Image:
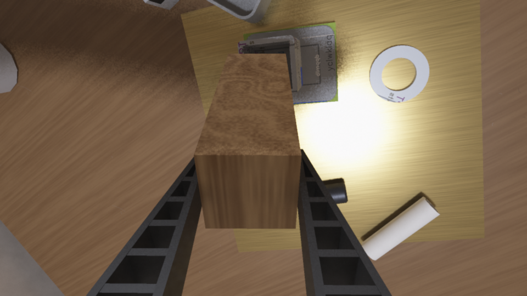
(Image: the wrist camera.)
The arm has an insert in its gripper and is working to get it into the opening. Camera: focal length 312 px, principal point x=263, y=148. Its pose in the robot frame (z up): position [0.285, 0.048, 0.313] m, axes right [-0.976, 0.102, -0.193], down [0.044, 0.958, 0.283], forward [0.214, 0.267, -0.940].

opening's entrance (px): x=267, y=67
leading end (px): x=257, y=81
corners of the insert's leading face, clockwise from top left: x=228, y=53, x=285, y=53, x=283, y=105, x=231, y=105
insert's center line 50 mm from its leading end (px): x=254, y=114
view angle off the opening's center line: 11°
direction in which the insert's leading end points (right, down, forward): [0.01, -0.56, 0.83]
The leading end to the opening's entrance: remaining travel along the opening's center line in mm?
Unclear from nearly end-on: probably 44 to 72 mm. A side view would help.
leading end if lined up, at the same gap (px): x=255, y=70
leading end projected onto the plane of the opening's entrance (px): x=269, y=76
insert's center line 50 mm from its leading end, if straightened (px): x=238, y=88
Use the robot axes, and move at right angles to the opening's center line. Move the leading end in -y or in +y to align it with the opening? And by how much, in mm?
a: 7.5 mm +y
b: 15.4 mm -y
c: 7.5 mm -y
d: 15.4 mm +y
c
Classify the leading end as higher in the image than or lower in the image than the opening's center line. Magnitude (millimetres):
lower, 7.4 mm
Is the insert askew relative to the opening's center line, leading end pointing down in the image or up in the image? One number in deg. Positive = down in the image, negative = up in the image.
-17
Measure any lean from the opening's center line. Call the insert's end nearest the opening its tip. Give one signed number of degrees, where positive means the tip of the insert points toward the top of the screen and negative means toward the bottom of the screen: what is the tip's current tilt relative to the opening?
17
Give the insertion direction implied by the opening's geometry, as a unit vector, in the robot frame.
[0.00, 0.00, -1.00]
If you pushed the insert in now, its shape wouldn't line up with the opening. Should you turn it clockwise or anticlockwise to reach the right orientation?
Turn it anticlockwise.
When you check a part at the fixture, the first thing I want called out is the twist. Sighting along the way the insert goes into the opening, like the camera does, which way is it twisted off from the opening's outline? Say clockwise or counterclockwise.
clockwise
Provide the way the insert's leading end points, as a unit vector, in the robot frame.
[0.14, -0.32, -0.94]
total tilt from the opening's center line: 20°
